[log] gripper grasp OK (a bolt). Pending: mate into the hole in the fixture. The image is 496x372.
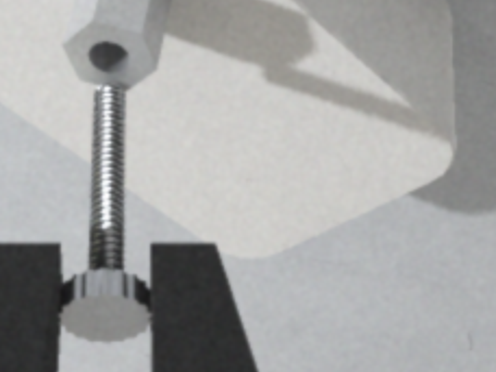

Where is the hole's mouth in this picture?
(109, 57)

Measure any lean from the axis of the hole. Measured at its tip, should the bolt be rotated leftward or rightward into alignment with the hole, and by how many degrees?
Rightward, 9°

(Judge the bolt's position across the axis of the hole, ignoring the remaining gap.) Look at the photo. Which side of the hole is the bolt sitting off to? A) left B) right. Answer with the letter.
B

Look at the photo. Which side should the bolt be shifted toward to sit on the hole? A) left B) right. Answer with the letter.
A

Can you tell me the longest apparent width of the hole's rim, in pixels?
43

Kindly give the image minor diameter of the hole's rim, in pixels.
30

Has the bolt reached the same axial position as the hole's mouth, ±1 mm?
Yes

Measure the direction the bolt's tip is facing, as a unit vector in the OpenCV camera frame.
[0.00, -0.81, 0.59]

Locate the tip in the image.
(109, 93)

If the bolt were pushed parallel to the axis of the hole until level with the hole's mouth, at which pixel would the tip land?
(110, 91)

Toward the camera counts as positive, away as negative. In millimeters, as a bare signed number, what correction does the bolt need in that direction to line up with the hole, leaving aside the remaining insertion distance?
5.4

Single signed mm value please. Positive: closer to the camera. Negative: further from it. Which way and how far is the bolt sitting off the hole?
-5.4

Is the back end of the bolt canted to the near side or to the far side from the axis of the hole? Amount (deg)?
2° to the near side

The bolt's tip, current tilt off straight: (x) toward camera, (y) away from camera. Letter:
y

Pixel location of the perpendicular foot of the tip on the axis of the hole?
(108, 60)

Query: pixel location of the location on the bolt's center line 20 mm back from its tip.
(107, 225)
